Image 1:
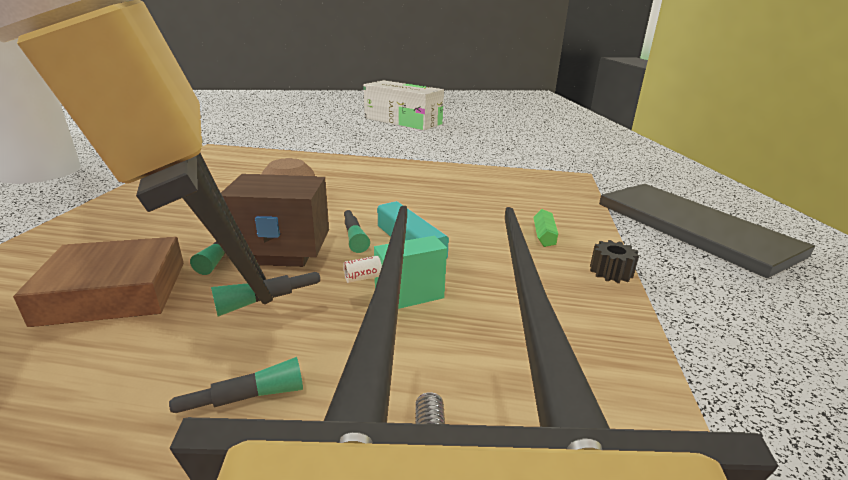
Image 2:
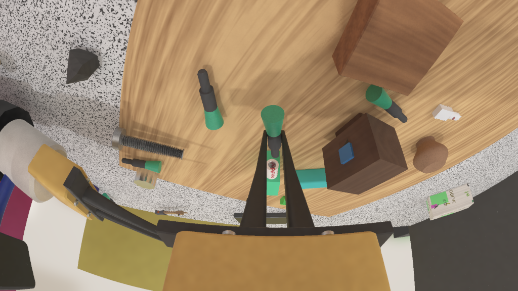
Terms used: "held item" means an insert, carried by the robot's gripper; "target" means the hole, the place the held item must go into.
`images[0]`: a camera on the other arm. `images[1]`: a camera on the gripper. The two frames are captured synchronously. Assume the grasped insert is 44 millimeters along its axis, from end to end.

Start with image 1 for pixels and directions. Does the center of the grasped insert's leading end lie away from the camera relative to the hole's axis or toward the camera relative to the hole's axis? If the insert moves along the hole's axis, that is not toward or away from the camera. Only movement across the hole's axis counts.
away
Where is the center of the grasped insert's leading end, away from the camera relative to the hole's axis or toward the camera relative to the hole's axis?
away
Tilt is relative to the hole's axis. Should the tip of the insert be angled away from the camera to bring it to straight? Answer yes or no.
no
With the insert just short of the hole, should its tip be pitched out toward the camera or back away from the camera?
Out toward the camera
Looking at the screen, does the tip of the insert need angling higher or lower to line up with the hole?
Lower
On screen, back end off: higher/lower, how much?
Lower, 3°
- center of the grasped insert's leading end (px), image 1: (319, 276)
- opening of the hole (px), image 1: (346, 272)
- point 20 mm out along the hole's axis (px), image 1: (301, 280)
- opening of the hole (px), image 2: (272, 164)
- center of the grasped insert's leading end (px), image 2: (275, 155)
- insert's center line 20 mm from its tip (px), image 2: (274, 139)
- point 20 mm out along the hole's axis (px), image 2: (273, 150)
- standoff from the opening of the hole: 11.8 mm
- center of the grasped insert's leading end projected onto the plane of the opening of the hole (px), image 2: (274, 163)
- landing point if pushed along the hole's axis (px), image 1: (345, 271)
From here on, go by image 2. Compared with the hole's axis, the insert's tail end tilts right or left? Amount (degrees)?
5° left
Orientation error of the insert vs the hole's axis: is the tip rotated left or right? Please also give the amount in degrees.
5° right
